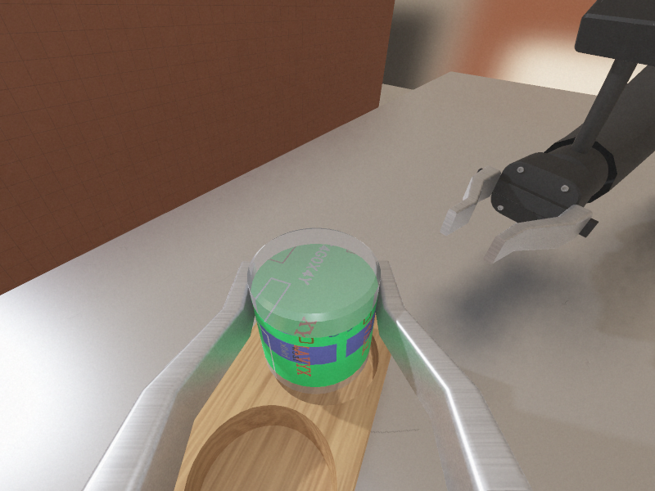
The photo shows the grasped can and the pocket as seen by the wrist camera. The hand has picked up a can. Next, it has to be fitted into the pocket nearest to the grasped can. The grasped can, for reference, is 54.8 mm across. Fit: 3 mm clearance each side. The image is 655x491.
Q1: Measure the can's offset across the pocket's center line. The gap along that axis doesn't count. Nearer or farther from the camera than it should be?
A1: nearer

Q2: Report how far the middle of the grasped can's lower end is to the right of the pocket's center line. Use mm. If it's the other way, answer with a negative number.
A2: -4.1

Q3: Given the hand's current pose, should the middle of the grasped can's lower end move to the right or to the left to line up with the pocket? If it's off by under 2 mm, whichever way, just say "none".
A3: right
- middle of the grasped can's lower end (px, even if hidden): (317, 343)
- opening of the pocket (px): (324, 349)
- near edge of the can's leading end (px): (313, 391)
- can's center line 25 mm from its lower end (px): (316, 313)
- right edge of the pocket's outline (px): (378, 353)
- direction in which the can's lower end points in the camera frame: [0.00, 0.77, 0.63]
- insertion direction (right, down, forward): [-0.06, 0.77, 0.63]
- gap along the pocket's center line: 11.4 mm
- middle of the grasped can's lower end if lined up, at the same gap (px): (325, 337)
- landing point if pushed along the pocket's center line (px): (316, 355)
